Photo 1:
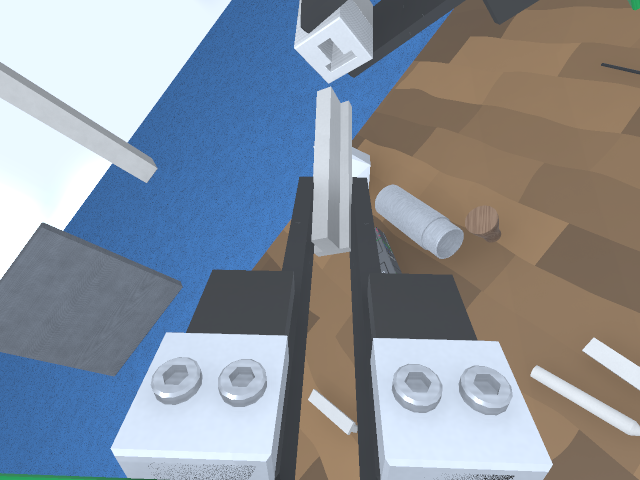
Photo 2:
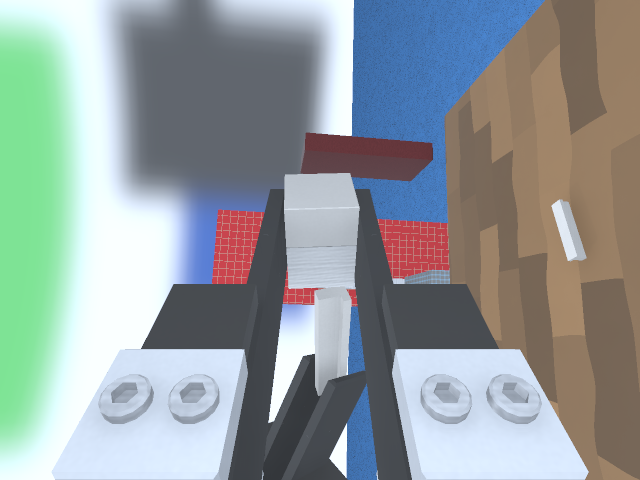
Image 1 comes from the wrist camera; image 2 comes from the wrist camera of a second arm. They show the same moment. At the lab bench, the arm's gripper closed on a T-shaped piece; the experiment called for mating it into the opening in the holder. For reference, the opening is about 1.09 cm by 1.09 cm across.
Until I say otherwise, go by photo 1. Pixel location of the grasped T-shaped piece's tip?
(330, 100)
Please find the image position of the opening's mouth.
(333, 54)
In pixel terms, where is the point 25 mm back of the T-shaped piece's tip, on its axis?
(329, 161)
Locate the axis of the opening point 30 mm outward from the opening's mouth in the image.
(328, 125)
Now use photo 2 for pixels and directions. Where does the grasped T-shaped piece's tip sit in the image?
(331, 292)
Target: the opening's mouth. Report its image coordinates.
(319, 267)
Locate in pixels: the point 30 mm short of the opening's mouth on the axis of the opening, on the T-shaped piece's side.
(319, 331)
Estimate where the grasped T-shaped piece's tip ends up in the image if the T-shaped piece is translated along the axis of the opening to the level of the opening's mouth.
(332, 259)
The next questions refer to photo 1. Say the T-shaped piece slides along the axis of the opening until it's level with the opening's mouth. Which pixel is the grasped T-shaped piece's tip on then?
(332, 68)
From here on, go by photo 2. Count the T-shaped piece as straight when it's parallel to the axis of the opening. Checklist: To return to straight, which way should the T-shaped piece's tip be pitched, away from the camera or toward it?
The tip should be pitched 2° toward the camera.
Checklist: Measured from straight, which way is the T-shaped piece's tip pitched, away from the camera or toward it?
The tip is pitched 2° away from the camera.
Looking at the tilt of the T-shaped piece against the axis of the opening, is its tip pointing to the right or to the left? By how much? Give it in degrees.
0 degrees
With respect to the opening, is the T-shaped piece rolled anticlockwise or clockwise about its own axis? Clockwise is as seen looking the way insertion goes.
Clockwise
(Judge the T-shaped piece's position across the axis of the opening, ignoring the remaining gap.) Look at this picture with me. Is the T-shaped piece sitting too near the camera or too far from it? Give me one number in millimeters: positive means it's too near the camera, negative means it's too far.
-4 mm
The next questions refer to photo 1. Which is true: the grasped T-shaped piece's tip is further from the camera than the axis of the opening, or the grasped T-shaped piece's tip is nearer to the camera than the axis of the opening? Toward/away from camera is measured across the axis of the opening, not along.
Further
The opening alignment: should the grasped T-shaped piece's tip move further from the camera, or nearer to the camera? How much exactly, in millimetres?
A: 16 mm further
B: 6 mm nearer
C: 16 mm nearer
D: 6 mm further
B
